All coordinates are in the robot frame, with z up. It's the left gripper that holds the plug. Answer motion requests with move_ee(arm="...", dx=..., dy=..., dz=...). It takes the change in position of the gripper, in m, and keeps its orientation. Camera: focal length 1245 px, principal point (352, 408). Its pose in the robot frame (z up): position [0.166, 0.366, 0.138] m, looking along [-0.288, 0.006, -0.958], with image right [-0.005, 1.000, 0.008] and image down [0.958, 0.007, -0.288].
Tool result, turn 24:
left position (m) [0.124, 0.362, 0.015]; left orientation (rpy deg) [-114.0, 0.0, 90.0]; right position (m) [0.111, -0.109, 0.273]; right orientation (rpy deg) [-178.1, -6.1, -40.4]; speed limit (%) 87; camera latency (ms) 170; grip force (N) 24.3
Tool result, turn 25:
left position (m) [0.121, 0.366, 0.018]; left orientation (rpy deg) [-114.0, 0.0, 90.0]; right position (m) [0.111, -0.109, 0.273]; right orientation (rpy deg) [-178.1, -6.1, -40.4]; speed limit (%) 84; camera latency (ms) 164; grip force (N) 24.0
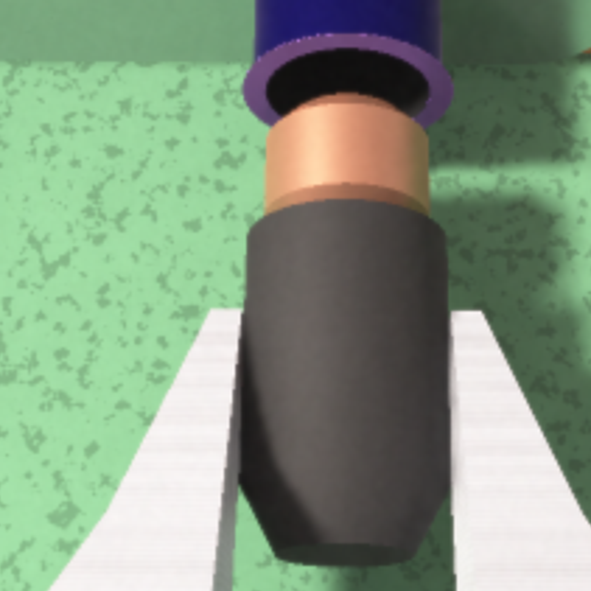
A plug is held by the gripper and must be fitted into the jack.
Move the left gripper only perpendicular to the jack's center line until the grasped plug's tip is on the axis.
move_ee(arm="left", dx=0.000, dy=0.000, dz=0.000)
